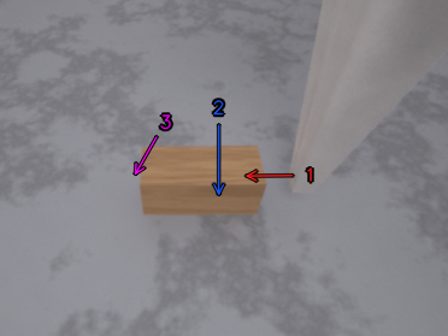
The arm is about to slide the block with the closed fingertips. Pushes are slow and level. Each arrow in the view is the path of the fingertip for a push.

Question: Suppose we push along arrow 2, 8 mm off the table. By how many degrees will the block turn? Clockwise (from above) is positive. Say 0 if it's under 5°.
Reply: 42

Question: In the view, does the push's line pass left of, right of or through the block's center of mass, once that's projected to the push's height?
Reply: Right of it

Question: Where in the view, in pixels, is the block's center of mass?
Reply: (200, 180)

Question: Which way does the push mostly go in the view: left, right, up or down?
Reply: down

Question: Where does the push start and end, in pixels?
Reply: From (218, 124) to (218, 193)
